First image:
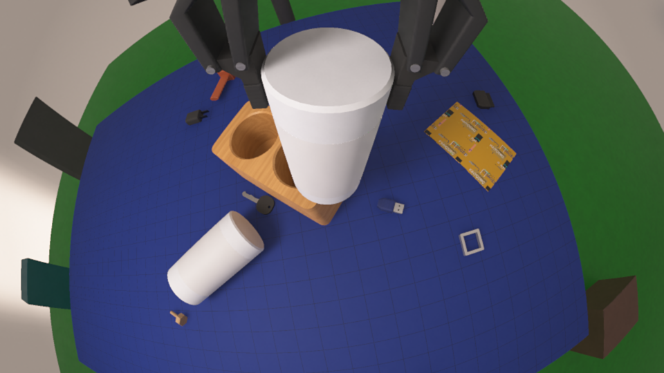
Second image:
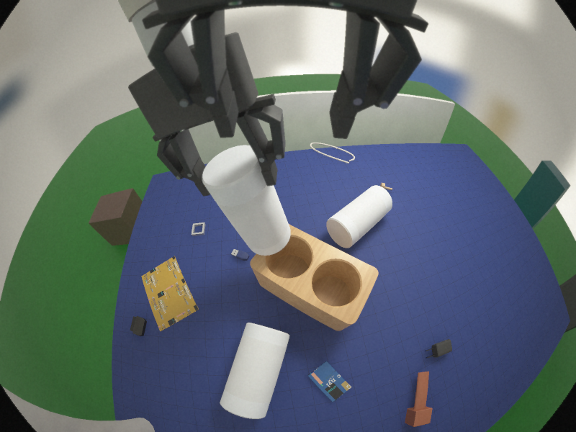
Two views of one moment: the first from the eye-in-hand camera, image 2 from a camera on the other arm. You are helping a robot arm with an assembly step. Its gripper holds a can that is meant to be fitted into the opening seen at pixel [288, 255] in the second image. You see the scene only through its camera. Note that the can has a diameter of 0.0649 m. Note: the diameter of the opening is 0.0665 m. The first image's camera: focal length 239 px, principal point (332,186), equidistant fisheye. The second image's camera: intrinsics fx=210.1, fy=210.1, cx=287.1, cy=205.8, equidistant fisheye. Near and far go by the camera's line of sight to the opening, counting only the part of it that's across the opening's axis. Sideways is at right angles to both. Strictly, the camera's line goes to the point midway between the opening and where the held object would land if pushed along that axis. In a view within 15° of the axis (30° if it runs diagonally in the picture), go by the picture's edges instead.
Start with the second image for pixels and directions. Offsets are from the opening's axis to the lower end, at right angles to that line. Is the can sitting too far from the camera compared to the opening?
Yes

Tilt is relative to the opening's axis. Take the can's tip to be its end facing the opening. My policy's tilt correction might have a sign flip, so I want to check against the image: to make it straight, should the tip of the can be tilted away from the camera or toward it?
The tip should be tilted away from the camera.

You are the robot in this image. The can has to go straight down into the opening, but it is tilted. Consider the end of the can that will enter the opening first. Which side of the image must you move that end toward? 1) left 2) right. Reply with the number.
1
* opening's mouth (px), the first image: (302,157)
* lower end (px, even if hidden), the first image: (326,172)
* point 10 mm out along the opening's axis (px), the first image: (300,153)
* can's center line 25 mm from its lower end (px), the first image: (327,160)
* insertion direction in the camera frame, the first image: [0.16, 0.35, 0.92]
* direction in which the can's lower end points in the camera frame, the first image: [-0.02, 0.35, 0.94]
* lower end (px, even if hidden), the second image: (268,235)
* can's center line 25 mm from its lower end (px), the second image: (263,226)
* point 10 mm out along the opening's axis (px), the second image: (288,252)
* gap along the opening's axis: 13 mm
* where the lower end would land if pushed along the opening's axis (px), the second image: (269,240)
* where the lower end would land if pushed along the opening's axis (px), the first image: (329,177)
